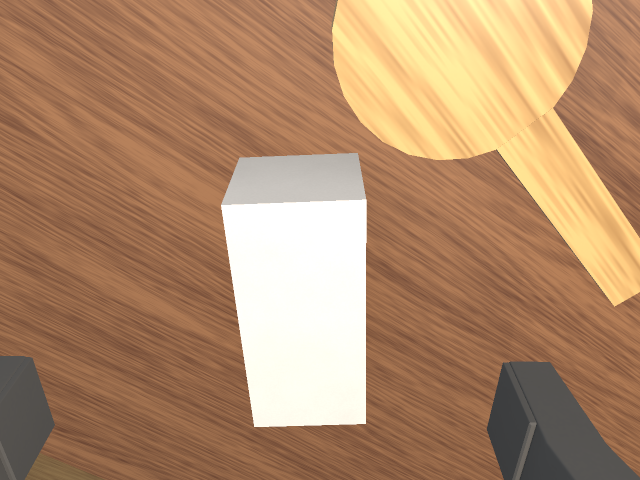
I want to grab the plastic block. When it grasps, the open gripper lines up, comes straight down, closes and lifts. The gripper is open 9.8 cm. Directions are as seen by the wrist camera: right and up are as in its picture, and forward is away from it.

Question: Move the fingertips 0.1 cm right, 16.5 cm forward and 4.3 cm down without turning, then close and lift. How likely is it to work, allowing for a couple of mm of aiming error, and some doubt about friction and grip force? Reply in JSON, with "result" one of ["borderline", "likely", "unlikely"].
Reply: {"result": "borderline"}
